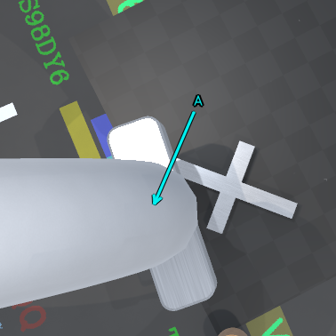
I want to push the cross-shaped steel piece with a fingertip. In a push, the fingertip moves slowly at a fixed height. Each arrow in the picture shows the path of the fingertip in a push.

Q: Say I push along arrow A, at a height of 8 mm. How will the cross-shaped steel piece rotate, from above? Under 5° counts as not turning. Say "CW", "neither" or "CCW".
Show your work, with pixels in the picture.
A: The push goes from [193, 112] to [154, 203].
In the picture, it goes mostly down.
The center of mass is at [231, 187].
The push's line passes left of the center of mass.
Pushing down, left of the center of mass, turns it counterclockwise.
Answer: CCW
